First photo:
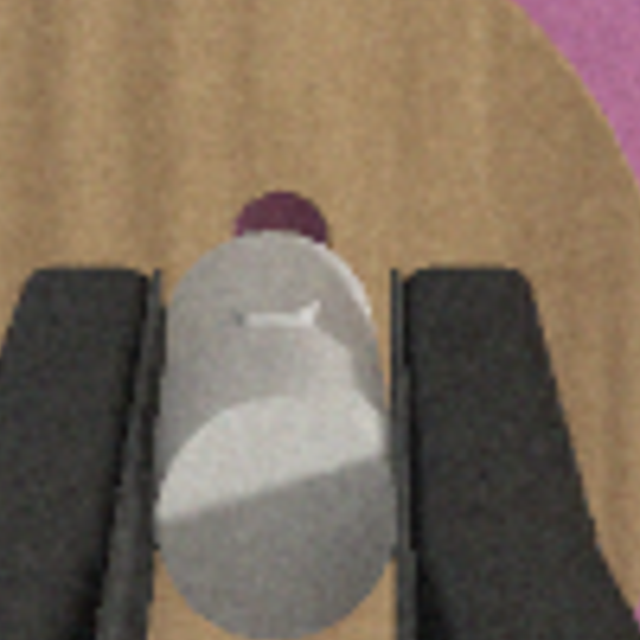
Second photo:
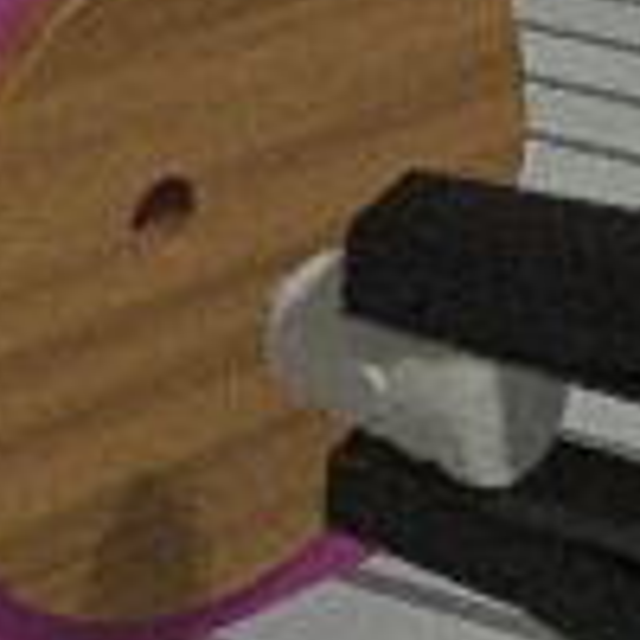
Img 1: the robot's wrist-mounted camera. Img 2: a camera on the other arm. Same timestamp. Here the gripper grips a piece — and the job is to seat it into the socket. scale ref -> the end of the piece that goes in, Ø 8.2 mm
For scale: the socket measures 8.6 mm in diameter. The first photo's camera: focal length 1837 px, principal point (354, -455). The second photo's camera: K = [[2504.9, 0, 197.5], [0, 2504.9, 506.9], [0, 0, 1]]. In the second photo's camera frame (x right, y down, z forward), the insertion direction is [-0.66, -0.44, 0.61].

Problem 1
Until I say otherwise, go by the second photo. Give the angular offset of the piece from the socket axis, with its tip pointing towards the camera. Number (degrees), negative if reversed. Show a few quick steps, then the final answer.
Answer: If it were straight, the piece would be seen about 51° from end-on
It's seen about 49° from end-on
Its back end leans 51 - 49 = 2° closer to the camera, so its tip points farther from the camera
Answer: -2
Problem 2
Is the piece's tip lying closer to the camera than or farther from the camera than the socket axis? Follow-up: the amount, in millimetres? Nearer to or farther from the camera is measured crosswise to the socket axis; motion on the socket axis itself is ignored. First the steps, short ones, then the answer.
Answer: The second photo: tip at (285, 304), socket at (164, 216)
The first photo: tip at (266, 308), socket at (279, 242)
Let g be the gap along the axis, d the offset away from the second photo's camera, and s the offset downward in the second photo
s ≈ 1.8 mm
In the second photo it looks 14.7 mm out along the axis: 0.74 g + 0.67 d = 14.7
In the first photo it looks -0.4 mm across the axis (right is positive): -0.52 d - 0.86 s = -0.4
Solving: g = 21.9 mm, d = -2.2 mm
Answer: 2.2 mm closer
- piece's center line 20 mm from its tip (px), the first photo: (273, 431)
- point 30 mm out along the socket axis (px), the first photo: (262, 394)
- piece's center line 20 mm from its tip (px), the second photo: (430, 374)
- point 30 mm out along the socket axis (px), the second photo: (363, 328)
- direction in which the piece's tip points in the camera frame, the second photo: [-0.66, -0.38, 0.65]
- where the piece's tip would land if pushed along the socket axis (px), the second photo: (143, 223)
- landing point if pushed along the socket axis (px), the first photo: (278, 210)
